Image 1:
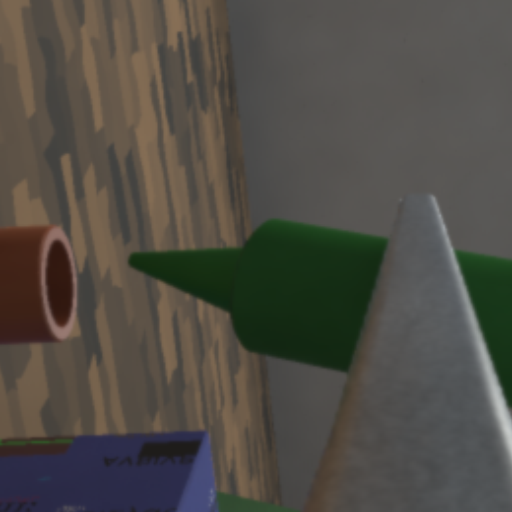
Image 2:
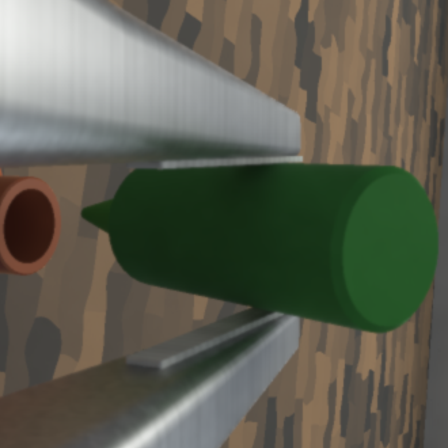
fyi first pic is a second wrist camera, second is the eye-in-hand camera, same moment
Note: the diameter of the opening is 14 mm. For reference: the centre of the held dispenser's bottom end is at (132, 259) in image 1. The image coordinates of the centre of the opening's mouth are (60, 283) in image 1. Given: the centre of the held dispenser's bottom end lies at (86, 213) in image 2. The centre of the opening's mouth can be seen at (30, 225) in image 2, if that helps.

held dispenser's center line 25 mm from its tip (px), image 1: (275, 287)
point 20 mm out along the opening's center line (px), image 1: (186, 277)
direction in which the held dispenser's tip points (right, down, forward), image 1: [-0.93, -0.18, 0.33]
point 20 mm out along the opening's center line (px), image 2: (119, 231)
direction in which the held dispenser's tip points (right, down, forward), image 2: [-0.69, -0.02, 0.73]
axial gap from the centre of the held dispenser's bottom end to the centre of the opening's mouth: 11.7 mm
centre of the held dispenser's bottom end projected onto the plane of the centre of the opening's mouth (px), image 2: (36, 210)
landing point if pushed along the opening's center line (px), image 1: (58, 263)
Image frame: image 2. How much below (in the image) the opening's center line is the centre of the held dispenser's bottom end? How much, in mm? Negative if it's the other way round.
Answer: -2.9
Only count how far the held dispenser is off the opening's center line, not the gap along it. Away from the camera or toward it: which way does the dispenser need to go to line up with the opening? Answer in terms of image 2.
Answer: toward
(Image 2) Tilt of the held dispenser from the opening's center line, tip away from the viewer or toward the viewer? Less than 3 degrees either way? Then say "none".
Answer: away
